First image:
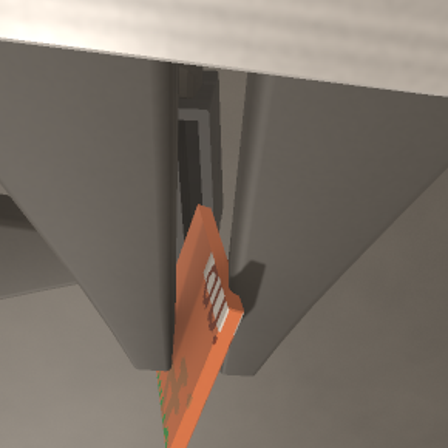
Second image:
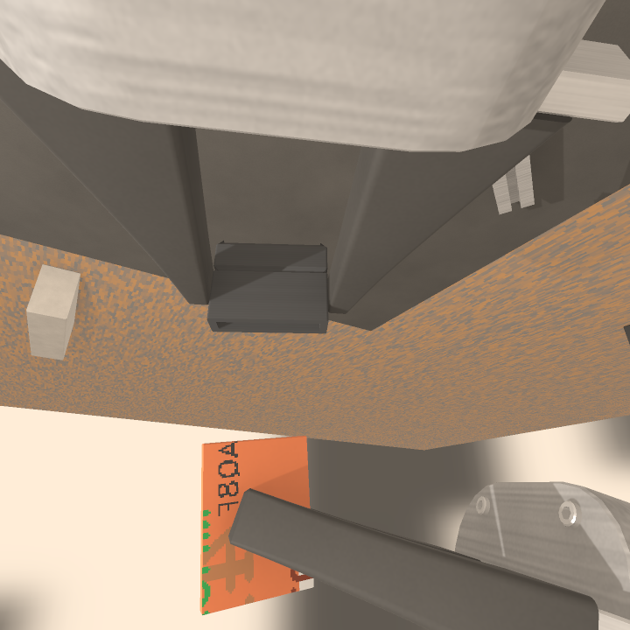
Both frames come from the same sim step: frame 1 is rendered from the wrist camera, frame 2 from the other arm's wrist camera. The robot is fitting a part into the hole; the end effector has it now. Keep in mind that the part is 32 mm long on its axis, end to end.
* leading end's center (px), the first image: [179, 273]
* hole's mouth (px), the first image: [190, 188]
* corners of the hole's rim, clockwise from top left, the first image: [174, 119], [198, 120], [205, 250], [184, 249]
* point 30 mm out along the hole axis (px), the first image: [170, 271]
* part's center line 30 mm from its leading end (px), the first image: [201, 380]
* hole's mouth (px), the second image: [268, 326]
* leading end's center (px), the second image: [256, 439]
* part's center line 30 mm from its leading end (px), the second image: [259, 588]
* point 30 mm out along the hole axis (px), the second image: [262, 448]
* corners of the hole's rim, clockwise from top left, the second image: [216, 322], [320, 323], [319, 330], [218, 328]
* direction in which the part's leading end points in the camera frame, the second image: [-0.06, -0.97, 0.24]
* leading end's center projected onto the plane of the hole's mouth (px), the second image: [263, 328]
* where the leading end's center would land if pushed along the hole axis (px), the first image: [197, 196]

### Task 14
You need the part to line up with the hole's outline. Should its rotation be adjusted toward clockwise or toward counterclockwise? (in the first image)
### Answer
It should be adjusted toward counterclockwise.

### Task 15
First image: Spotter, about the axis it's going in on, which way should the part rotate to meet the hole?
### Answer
Counterclockwise

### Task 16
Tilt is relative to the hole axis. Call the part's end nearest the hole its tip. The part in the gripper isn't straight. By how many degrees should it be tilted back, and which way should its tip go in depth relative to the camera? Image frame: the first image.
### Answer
7°, tip toward the camera

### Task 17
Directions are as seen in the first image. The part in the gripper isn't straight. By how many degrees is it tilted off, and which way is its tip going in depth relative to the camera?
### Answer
7°, tip away from the camera

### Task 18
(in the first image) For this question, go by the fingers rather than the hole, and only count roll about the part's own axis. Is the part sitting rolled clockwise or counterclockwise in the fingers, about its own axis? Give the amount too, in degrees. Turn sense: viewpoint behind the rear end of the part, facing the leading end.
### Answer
clockwise, 16°

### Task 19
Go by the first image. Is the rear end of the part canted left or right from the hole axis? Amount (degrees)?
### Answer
right, 11°

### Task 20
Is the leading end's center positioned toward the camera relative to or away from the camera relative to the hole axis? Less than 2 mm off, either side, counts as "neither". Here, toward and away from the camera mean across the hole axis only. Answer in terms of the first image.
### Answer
neither

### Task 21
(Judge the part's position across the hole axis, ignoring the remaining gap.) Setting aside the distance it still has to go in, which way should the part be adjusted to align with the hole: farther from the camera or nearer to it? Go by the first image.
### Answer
Nearer

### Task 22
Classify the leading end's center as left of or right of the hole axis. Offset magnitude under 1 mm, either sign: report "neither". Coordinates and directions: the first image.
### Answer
right

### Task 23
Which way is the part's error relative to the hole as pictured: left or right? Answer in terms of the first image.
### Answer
Right
